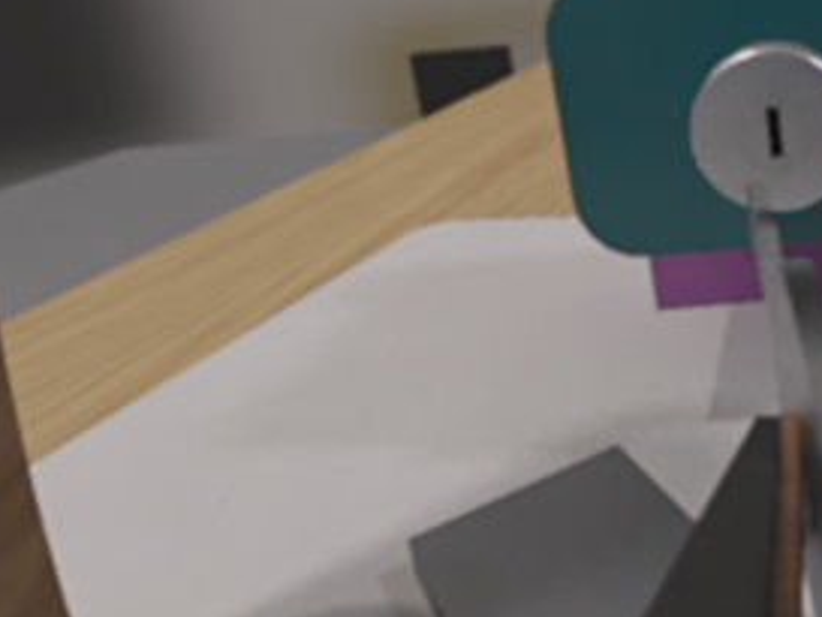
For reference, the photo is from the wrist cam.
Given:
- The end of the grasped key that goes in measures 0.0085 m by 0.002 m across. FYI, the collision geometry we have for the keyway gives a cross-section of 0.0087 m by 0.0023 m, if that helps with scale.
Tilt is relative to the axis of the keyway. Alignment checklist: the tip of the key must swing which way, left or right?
right
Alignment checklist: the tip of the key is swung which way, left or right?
left
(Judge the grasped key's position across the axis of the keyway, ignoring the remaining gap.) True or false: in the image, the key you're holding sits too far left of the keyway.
True
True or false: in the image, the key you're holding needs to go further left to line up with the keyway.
False
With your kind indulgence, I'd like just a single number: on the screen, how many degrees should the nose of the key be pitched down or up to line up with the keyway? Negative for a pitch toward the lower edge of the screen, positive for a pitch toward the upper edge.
-12°
